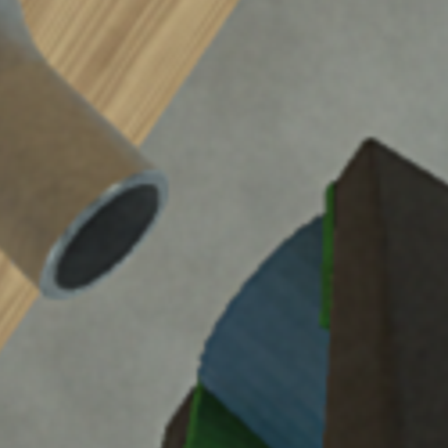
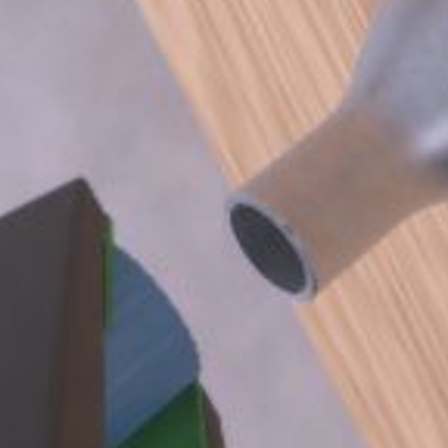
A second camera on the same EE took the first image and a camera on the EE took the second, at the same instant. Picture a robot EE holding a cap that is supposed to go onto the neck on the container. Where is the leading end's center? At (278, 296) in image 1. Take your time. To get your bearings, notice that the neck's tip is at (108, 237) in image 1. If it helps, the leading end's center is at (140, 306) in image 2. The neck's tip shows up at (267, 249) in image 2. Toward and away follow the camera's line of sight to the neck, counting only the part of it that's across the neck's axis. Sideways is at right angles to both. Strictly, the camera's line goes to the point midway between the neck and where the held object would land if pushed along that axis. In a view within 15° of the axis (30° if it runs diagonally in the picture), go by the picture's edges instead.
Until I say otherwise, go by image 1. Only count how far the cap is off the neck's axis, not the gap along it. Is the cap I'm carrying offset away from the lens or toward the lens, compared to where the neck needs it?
It's offset away from the lens.
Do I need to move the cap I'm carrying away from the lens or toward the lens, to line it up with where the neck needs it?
I need to move it toward the lens.
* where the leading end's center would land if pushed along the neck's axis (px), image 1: (191, 214)
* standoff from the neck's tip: 11 mm
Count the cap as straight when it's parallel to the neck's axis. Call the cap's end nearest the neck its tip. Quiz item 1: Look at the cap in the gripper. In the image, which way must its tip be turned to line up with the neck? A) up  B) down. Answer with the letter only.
A
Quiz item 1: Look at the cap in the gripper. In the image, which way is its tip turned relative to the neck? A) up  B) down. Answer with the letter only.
B
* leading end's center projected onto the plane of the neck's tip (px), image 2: (214, 247)
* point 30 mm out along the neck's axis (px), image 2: (45, 430)
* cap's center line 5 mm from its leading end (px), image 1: (319, 333)
